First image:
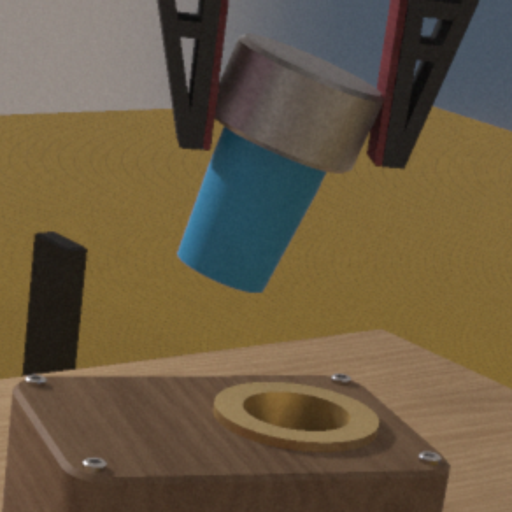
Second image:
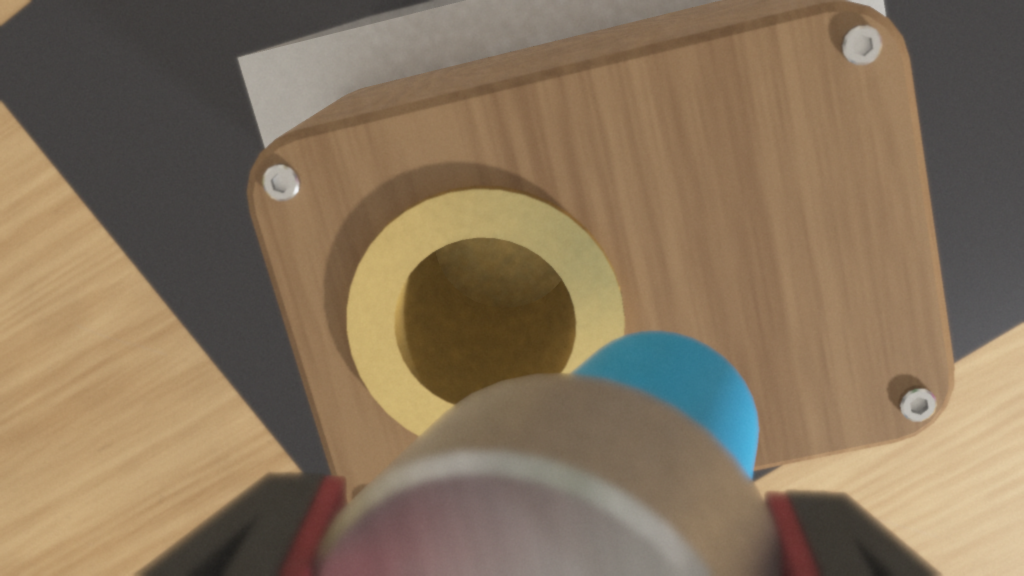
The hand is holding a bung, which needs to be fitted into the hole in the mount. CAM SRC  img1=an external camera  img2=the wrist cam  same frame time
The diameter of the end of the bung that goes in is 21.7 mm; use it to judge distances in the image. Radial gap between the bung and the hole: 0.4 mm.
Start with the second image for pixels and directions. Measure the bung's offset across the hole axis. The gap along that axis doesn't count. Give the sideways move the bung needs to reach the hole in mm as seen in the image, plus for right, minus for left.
-19 mm
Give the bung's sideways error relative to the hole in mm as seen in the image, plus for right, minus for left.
+19 mm
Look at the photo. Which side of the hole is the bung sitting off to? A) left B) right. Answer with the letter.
B
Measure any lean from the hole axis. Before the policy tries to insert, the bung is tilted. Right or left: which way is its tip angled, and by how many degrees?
Right, 17 degrees
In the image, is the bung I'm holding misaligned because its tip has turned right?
Yes
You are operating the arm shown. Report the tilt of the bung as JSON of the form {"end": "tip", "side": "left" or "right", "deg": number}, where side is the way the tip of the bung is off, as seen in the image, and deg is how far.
{"end": "tip", "side": "right", "deg": 17}
